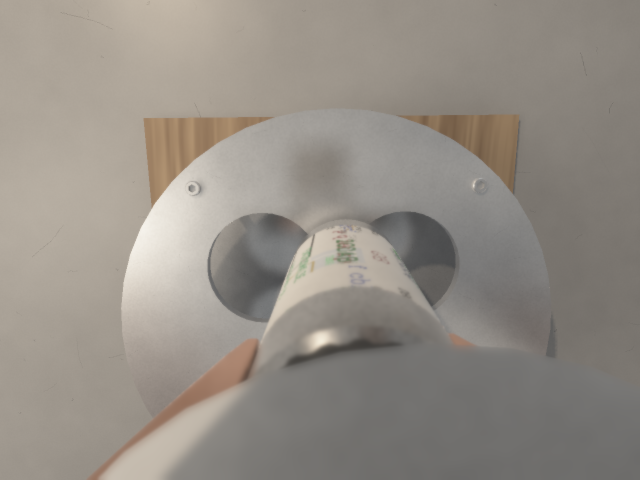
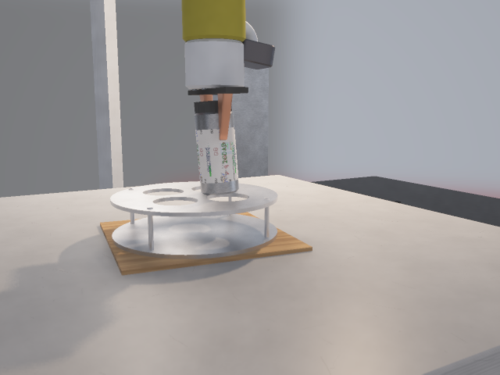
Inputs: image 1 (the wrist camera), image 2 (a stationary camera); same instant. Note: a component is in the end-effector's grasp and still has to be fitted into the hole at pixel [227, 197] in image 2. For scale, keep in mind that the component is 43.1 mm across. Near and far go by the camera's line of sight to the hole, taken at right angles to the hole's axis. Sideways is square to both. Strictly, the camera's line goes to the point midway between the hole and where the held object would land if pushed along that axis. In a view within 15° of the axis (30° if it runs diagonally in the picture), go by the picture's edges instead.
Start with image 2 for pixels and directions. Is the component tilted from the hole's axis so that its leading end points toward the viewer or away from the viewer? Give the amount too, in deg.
Toward, 1°
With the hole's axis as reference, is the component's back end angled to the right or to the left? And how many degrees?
Left, 4°
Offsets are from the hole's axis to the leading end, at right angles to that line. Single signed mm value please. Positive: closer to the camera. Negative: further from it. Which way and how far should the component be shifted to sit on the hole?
23
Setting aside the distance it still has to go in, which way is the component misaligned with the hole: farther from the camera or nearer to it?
Farther
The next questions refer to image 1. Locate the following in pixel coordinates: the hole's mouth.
(403, 267)
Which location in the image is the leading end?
(344, 270)
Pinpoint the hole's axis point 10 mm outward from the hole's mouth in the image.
(409, 274)
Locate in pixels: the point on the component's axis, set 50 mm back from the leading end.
(350, 331)
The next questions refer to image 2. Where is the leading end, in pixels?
(220, 191)
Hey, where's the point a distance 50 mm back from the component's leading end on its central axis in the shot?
(216, 147)
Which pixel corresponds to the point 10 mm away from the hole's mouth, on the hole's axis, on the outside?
(227, 187)
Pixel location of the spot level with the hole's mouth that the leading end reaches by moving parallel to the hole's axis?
(220, 193)
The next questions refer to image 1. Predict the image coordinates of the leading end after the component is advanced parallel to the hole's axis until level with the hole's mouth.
(344, 268)
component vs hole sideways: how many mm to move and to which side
21 mm, right
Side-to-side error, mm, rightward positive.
-21 mm
